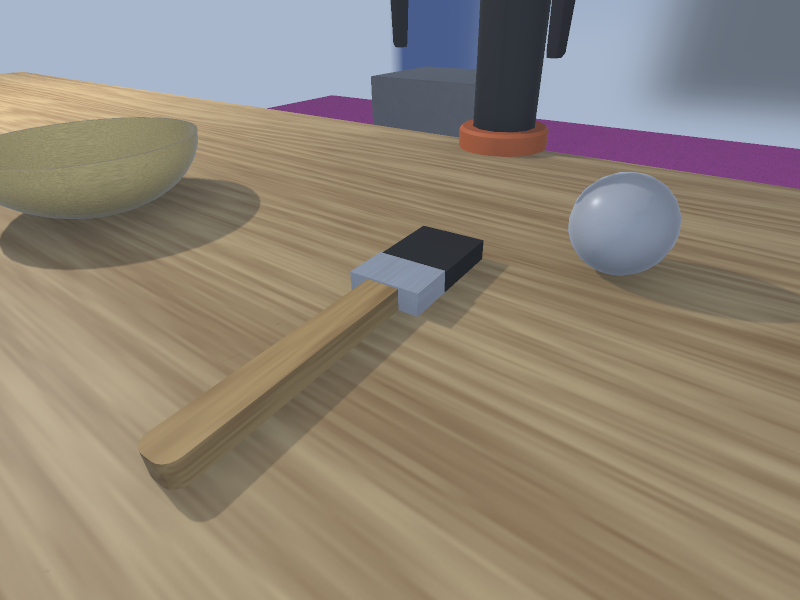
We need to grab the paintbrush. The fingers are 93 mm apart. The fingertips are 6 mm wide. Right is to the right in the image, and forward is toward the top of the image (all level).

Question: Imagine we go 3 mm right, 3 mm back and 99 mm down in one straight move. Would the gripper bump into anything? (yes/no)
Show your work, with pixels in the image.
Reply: Path of the gripper's tip: [466, 51] to [462, 243]
Height above the table: 107 mm to 8 mm
Nothing is in the way.
Answer: no
